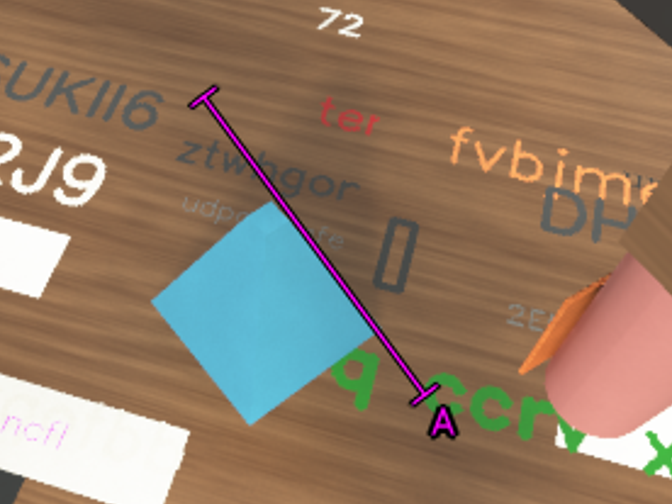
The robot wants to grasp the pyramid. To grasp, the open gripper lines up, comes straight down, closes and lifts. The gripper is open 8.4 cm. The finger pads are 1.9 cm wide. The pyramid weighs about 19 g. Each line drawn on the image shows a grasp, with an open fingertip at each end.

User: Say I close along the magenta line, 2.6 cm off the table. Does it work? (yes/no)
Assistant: yes
